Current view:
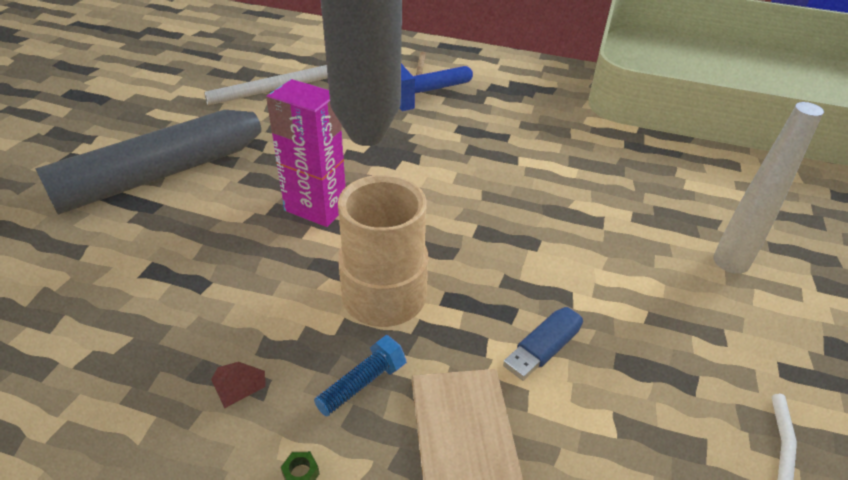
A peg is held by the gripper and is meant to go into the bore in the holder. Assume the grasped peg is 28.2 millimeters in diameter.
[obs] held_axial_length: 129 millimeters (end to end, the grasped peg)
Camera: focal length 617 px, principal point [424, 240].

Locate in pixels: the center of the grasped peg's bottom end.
[366, 134]

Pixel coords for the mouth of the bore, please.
[382, 200]

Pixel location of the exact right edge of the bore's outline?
[418, 199]

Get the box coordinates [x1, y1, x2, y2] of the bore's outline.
[345, 178, 418, 224]

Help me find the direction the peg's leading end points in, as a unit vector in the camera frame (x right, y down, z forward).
[-0.04, 0.65, 0.76]

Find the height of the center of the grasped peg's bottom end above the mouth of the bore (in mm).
31.6 mm

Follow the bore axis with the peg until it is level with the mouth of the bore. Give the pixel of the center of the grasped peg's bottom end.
[369, 193]

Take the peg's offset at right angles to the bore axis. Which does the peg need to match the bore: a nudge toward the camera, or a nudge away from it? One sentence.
It needs a nudge toward the camera.

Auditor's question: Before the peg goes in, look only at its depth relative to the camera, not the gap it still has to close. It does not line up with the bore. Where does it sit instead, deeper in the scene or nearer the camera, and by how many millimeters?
Deeper in the scene, 5.4 mm

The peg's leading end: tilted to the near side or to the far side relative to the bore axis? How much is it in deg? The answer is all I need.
Far side, 7 degrees
